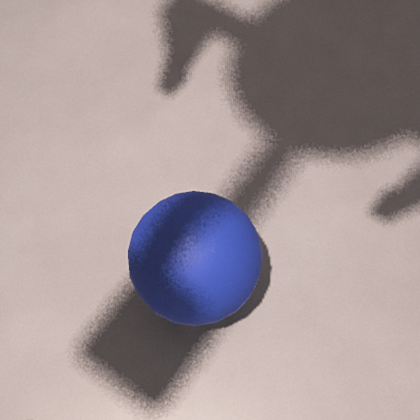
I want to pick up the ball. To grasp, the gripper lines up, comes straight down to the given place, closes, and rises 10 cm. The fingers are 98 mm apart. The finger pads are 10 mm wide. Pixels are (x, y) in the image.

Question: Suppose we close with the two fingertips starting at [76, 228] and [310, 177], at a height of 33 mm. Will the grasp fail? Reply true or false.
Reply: true
